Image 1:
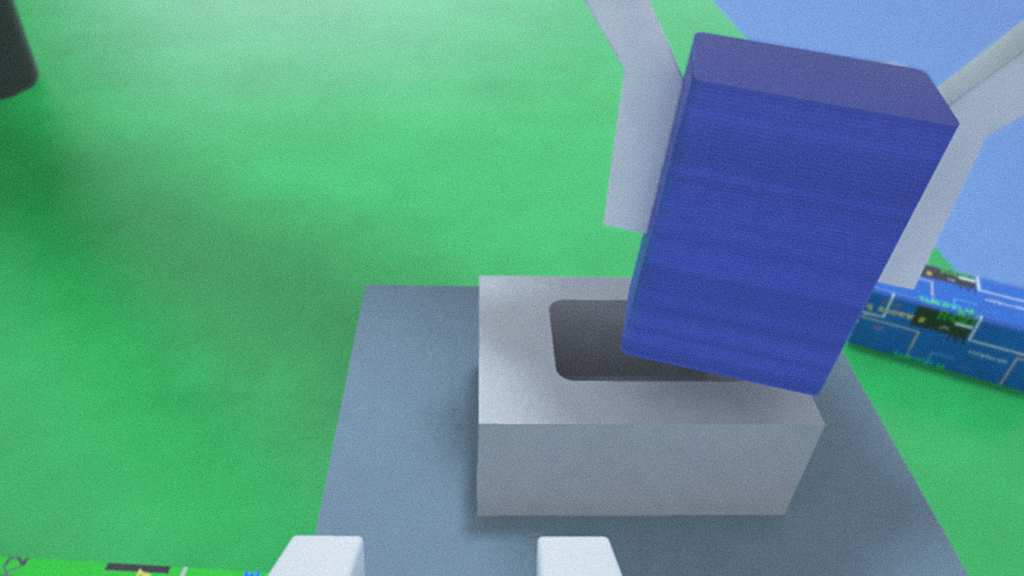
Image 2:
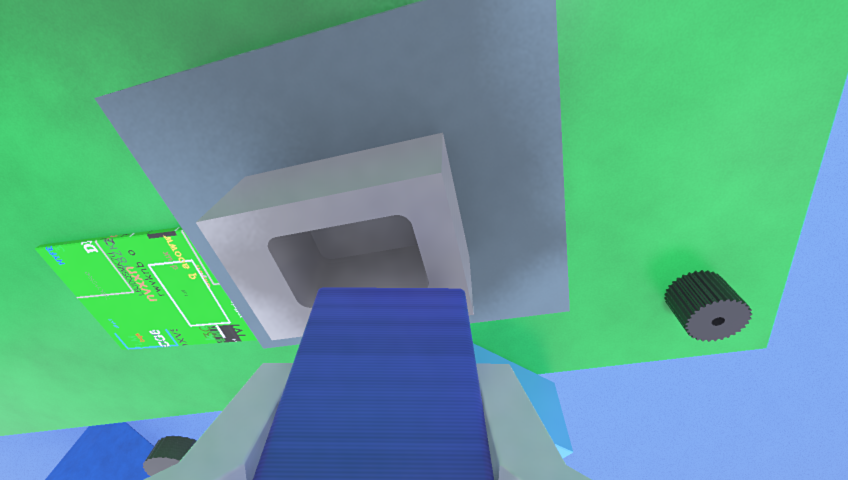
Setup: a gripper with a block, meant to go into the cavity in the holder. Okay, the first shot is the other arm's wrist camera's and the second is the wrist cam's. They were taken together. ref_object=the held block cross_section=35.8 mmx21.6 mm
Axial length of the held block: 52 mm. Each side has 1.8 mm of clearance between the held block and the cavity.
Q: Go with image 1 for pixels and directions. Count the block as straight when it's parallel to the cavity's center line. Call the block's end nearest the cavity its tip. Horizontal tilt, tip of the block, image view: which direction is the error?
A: Left
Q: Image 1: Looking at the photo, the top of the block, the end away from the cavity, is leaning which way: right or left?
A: right
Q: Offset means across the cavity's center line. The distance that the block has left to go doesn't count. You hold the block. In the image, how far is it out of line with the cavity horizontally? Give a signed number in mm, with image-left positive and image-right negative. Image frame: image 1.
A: -13.6 mm
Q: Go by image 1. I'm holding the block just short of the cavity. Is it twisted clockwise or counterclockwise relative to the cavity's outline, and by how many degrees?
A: Clockwise, 14 degrees.
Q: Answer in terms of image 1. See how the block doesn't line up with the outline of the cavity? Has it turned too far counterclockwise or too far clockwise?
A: clockwise
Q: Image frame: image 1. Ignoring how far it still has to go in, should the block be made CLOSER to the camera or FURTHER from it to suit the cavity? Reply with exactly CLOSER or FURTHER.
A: FURTHER
